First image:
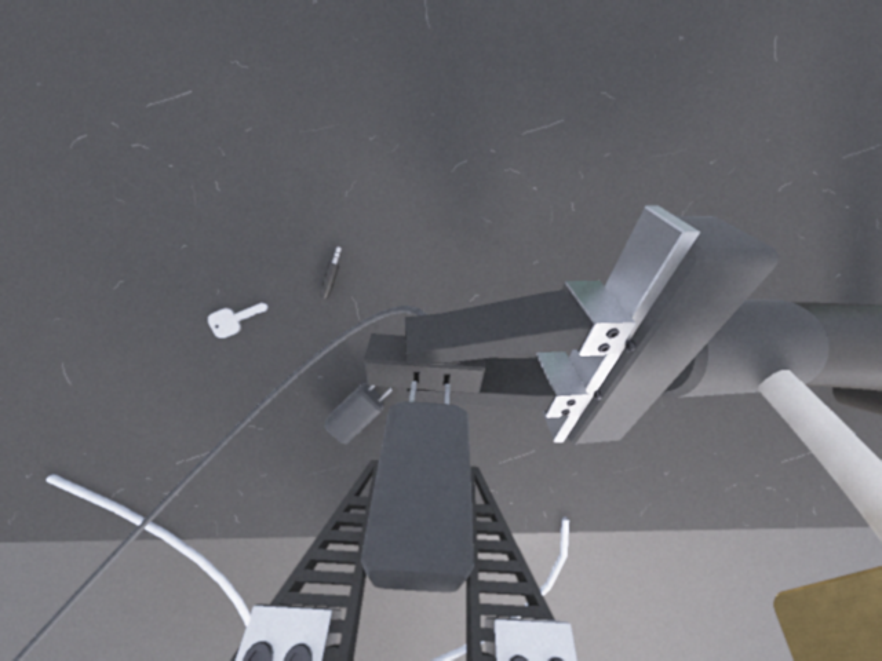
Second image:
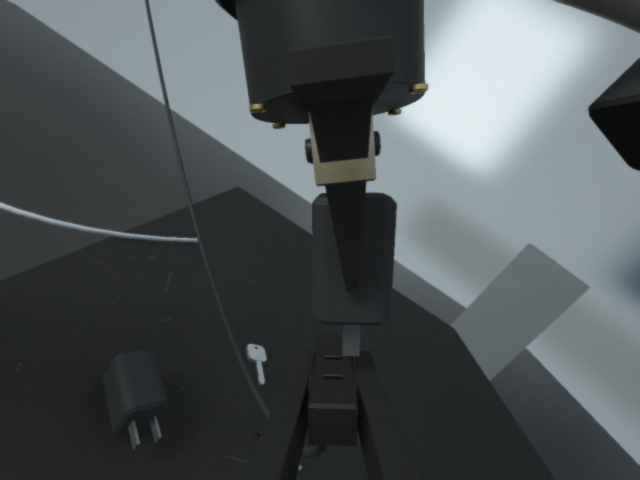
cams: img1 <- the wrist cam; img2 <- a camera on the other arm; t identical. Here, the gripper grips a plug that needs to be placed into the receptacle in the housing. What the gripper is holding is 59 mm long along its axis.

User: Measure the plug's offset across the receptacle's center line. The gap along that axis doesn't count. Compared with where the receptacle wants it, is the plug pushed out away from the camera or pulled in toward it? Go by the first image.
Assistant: Pulled in
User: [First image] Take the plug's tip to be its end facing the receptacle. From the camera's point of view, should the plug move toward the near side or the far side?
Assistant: Toward the far side.
